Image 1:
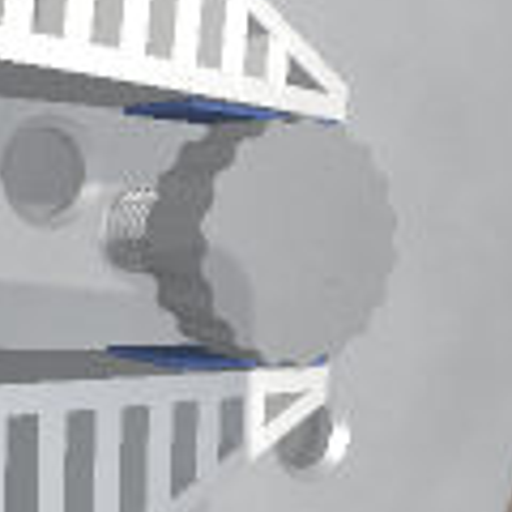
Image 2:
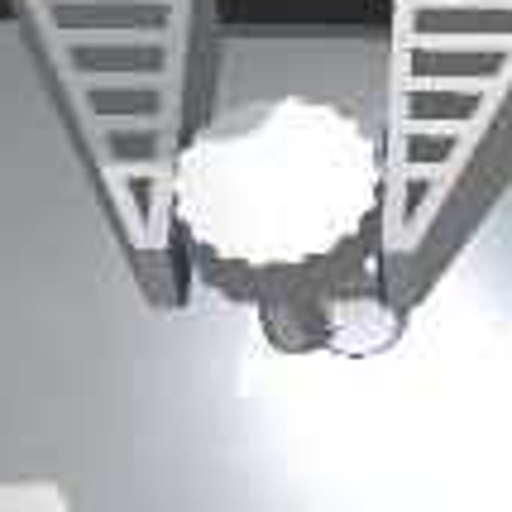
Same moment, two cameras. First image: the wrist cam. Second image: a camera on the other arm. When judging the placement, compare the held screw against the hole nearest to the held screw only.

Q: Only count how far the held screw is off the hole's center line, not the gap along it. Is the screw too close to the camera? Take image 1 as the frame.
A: No.
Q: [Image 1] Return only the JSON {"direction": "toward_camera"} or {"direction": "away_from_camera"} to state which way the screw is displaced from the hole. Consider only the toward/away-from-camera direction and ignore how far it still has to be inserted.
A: {"direction": "away_from_camera"}
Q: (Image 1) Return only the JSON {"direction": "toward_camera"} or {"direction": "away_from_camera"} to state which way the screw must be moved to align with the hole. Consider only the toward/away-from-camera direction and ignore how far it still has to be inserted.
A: {"direction": "toward_camera"}
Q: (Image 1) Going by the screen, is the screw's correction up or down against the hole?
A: The correction is up on the screen.
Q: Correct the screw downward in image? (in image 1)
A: No
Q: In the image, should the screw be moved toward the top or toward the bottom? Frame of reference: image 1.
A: Top
